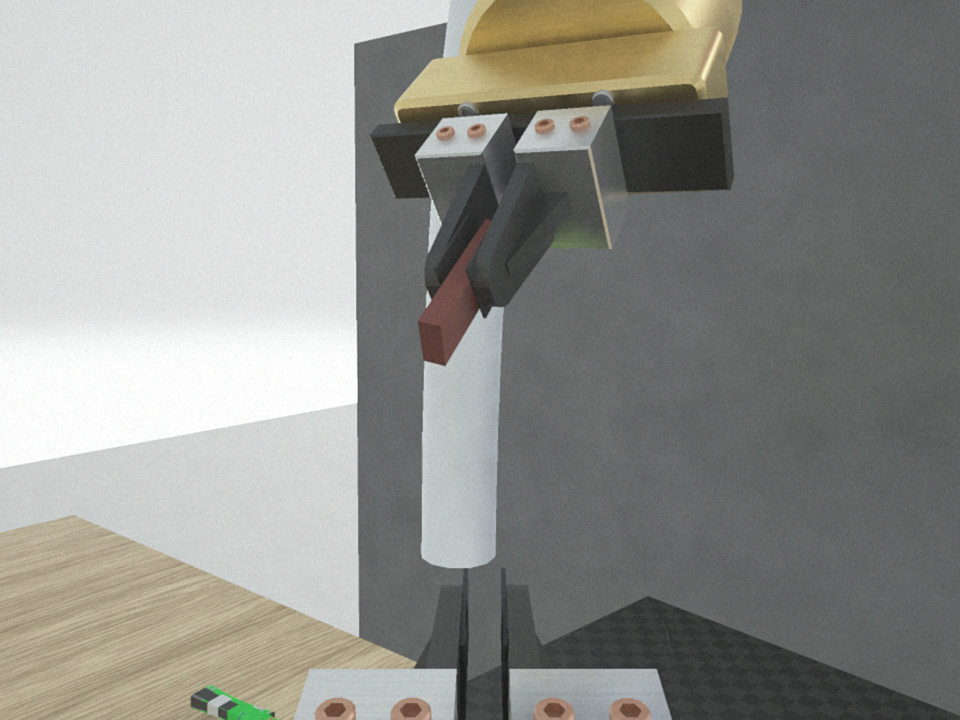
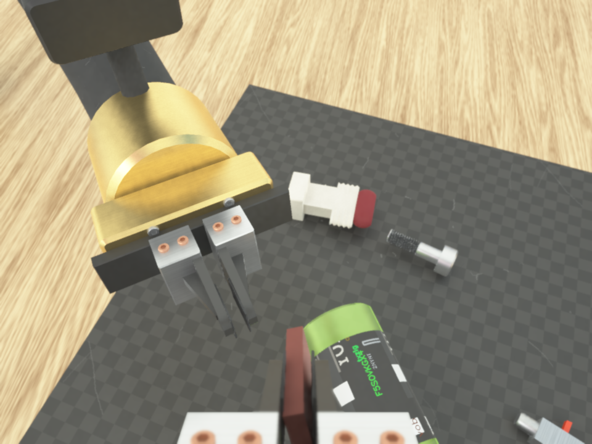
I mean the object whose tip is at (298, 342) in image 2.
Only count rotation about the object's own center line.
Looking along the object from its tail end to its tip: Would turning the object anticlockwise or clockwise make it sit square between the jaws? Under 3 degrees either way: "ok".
Clockwise
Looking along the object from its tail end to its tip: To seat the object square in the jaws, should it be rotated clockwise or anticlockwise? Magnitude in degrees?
Clockwise, 12.8 degrees
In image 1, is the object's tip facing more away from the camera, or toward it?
Toward
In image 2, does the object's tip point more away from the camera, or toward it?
Away
